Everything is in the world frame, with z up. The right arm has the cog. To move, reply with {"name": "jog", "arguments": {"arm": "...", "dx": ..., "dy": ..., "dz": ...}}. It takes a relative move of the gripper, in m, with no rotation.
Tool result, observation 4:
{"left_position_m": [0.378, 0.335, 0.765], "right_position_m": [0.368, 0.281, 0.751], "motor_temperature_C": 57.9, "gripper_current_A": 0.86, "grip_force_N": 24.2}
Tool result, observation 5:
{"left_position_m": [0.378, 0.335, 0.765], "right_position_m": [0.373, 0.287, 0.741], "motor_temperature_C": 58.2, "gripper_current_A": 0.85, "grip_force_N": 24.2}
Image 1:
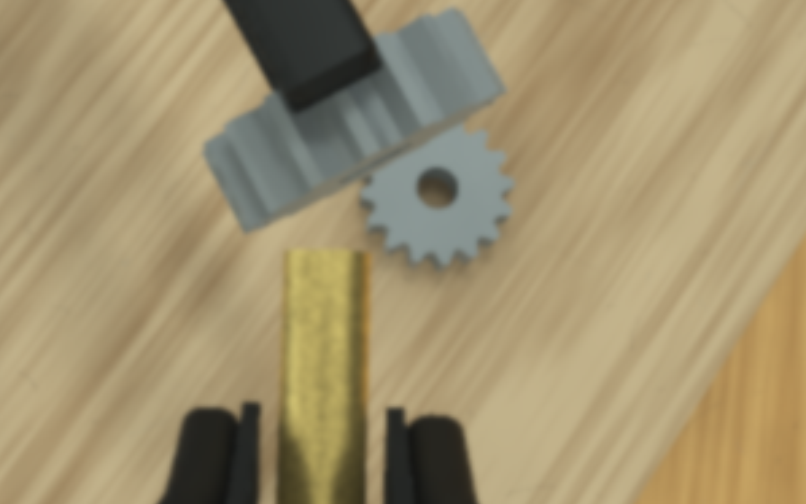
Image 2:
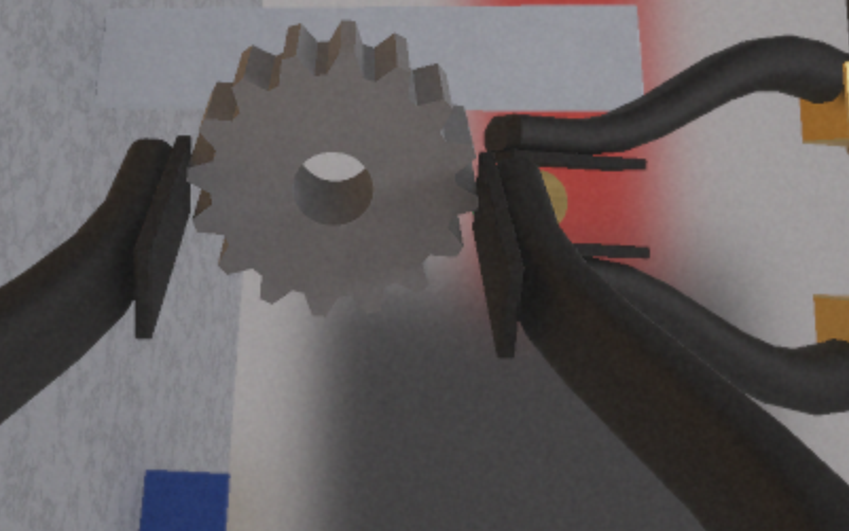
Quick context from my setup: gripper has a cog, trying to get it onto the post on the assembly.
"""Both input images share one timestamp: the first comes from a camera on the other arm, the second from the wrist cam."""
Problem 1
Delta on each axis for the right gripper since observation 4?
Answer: [0.005, 0.006, -0.010]
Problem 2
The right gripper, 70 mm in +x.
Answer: {"name": "jog", "arguments": {"arm": "right", "dx": 0.070, "dy": 0.000, "dz": 0.000}}
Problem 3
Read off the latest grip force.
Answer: 24.2 N
